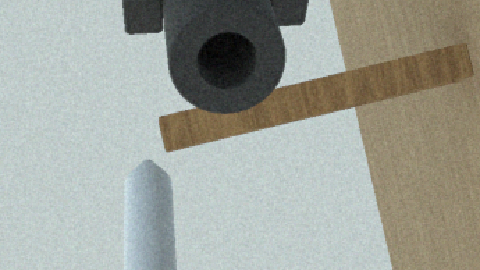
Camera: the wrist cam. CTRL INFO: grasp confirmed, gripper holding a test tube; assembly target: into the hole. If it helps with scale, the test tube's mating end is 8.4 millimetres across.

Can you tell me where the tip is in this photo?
(147, 164)

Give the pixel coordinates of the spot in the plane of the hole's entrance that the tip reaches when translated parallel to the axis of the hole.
(146, 133)

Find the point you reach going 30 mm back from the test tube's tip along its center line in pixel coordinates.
(149, 258)

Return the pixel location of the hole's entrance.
(227, 61)

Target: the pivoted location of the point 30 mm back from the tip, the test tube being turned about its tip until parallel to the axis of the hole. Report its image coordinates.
(152, 255)

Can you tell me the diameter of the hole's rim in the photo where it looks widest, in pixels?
61 px

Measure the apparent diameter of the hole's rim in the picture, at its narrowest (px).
56 px

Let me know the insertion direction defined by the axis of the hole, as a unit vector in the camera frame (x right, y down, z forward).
[-0.06, -0.56, 0.83]

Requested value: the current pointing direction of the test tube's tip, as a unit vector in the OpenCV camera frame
[-0.04, -0.57, 0.82]

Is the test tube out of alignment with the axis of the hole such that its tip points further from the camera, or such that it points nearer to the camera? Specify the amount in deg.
nearer, 1 degree

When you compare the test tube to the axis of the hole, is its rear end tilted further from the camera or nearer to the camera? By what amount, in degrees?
further, 1 degree

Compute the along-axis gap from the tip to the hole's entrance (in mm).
12.4 mm

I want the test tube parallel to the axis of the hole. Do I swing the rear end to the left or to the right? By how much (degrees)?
right, 1 degree

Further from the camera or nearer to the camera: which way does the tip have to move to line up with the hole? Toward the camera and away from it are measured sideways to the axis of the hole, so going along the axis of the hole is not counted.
nearer

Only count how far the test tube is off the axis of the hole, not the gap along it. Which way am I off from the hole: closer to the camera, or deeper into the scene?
Deeper into the scene.
